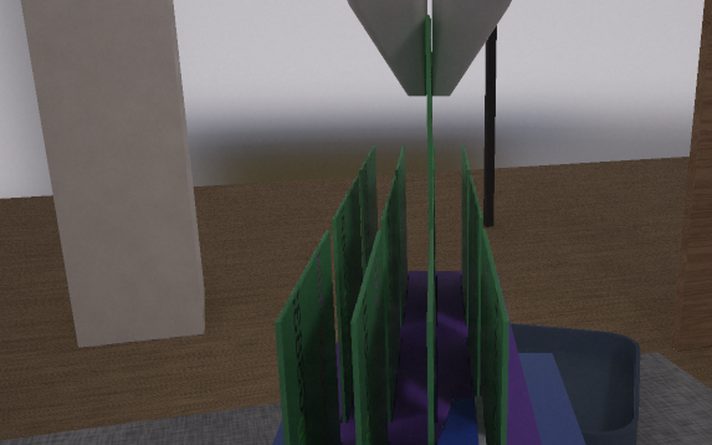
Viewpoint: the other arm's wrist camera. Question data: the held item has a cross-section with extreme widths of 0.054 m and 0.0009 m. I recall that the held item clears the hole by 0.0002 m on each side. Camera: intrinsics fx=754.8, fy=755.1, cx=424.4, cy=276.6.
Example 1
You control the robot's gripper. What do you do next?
It's lined up and straight, so slide it straight in.
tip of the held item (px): x=433, y=343
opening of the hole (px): x=434, y=374
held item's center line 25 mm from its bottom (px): x=432, y=257
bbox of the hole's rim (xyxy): [431, 338, 436, 419]
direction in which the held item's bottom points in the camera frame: [0.02, 0.95, 0.31]
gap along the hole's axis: 9.3 mm
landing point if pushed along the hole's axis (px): x=433, y=374
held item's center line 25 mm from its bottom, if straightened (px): x=432, y=257
